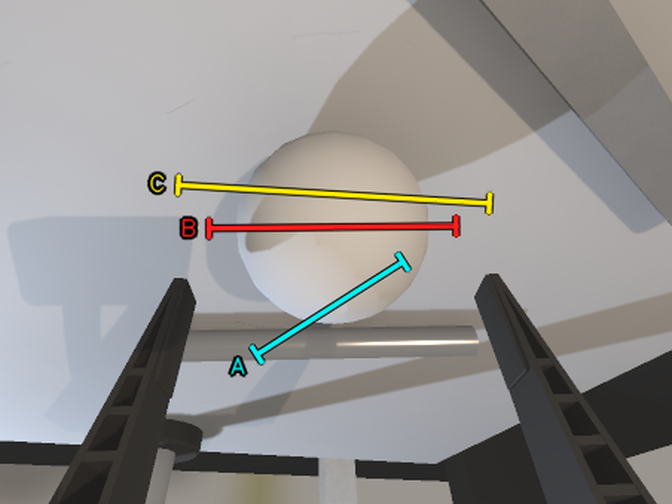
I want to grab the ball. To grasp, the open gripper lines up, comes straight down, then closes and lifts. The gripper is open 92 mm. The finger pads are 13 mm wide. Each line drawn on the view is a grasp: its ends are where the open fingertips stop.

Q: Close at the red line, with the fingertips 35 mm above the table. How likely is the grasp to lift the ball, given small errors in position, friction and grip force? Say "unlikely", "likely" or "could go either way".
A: likely
